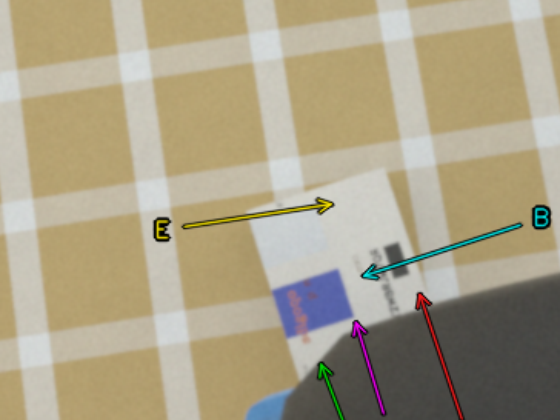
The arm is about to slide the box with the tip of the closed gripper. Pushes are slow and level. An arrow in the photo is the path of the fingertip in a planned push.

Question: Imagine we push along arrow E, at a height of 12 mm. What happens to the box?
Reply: It slides, and turns clockwise by about 40° (seen from above).
